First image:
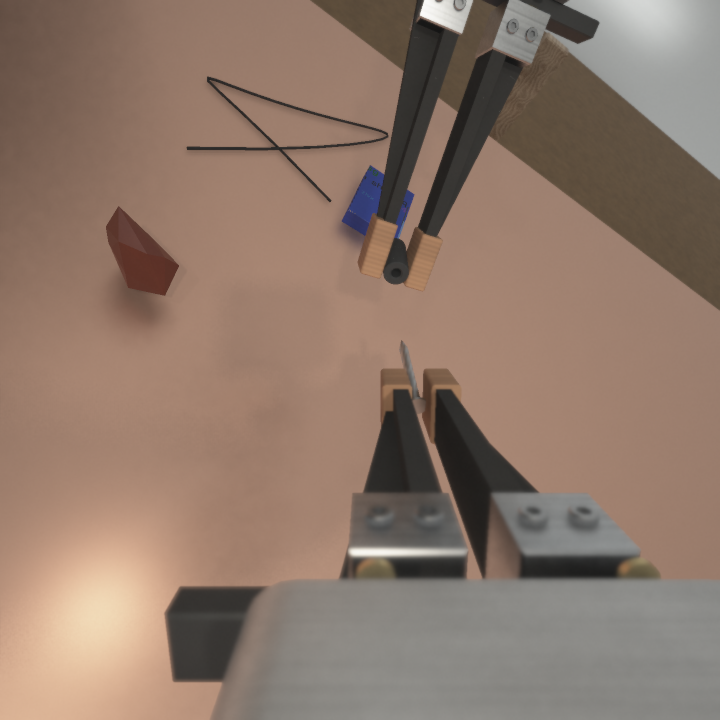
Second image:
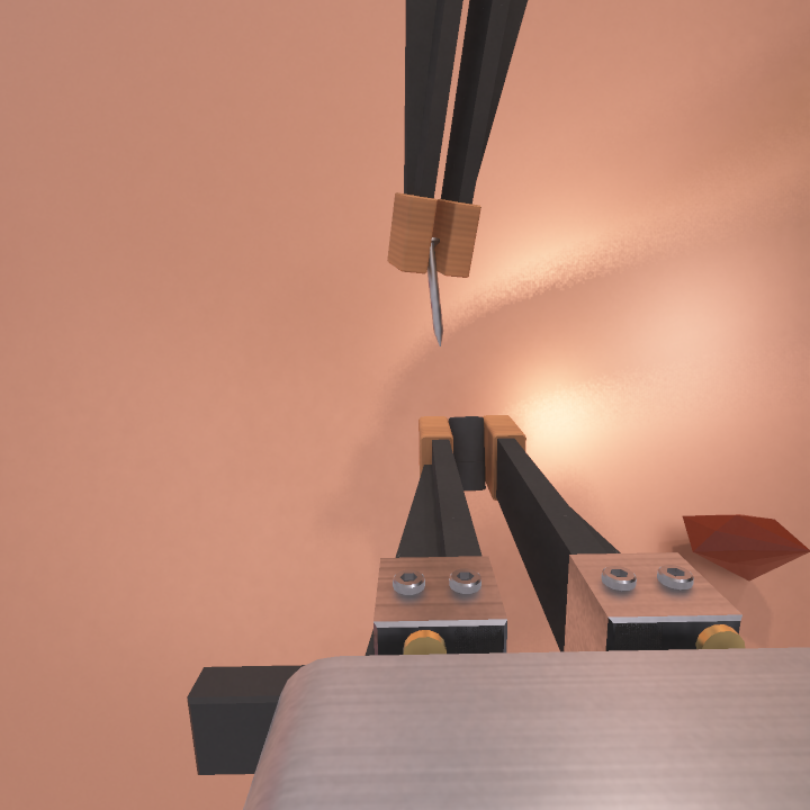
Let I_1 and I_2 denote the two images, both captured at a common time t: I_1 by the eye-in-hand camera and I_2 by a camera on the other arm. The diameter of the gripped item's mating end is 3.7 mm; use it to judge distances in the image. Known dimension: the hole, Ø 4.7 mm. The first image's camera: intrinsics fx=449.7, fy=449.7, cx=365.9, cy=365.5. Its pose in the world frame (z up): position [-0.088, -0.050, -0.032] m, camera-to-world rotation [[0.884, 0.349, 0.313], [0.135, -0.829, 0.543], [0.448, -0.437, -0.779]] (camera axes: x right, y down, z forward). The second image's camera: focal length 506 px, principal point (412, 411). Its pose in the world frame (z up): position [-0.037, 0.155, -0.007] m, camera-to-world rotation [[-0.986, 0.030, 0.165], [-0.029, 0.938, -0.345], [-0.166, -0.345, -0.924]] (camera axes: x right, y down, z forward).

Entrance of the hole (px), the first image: (396, 273)
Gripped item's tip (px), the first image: (401, 340)
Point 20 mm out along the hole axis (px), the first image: (398, 298)
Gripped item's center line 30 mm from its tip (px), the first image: (413, 388)
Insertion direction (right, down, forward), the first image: [0.00, -0.67, 0.74]
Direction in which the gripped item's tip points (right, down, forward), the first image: [-0.09, -0.66, 0.74]
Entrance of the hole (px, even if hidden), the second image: (465, 417)
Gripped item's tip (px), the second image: (440, 346)
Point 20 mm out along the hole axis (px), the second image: (464, 358)
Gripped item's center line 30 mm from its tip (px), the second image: (431, 266)
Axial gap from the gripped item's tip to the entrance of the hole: 27 mm
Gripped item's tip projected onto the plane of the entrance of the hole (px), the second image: (441, 420)
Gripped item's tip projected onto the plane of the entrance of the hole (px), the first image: (398, 304)
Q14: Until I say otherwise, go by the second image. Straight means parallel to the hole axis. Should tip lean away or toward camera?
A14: toward
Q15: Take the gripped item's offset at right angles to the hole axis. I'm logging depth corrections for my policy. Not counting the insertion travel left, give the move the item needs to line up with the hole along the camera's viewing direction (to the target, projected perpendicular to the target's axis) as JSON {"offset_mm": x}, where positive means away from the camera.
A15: {"offset_mm": -15}
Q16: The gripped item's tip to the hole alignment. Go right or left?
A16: Right
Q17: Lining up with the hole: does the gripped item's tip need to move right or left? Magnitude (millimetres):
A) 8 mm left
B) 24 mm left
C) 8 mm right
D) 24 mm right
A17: C
